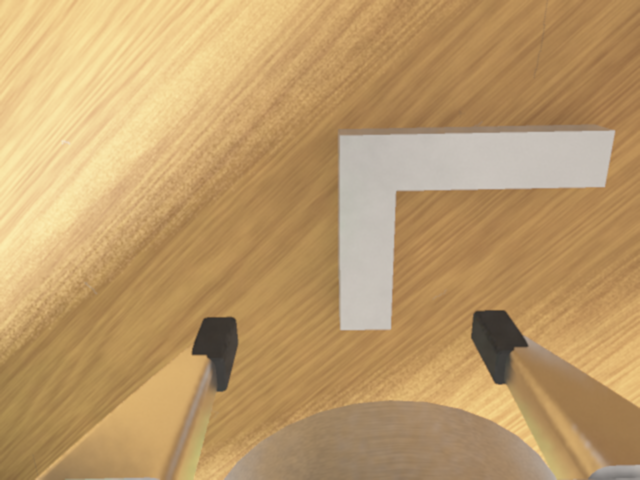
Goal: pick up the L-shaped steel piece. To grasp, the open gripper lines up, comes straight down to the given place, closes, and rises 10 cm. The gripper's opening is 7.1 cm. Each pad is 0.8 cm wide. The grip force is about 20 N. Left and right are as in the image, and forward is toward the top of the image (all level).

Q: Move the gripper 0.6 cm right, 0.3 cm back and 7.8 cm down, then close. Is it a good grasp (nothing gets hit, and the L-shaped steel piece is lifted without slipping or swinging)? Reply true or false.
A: false

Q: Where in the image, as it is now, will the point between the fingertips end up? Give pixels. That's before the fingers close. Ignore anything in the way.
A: (356, 243)

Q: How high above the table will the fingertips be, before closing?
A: 2.1 cm
